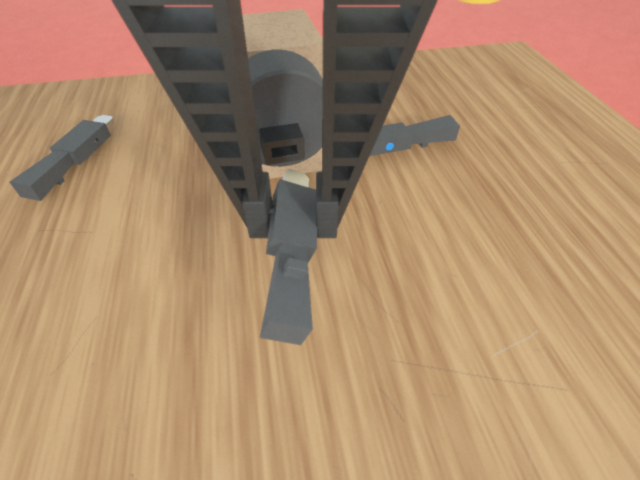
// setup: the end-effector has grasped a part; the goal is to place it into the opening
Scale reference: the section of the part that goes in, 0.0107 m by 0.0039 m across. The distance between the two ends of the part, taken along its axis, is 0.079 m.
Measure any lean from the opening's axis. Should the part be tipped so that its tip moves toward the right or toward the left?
Its tip should move toward the left.
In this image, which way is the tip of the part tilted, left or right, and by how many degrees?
Right, 14 degrees
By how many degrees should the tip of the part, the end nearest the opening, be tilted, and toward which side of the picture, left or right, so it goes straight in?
14° to the left
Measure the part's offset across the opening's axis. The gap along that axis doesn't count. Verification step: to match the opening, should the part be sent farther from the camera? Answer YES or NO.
YES
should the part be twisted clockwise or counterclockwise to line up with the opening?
counterclockwise
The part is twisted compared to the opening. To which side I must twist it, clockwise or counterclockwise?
Counterclockwise
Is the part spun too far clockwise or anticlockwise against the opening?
clockwise
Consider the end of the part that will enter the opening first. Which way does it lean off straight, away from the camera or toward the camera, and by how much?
Away from the camera, 3°
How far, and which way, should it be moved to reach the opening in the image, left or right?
1.8 mm left
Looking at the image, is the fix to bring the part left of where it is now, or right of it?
The fix is to bring it left.
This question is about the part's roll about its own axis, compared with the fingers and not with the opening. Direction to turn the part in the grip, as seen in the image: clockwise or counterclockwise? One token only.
counterclockwise
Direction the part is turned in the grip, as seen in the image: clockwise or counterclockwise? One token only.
clockwise
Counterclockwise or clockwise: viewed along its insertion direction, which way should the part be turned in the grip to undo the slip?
It should be turned counterclockwise in the grip.
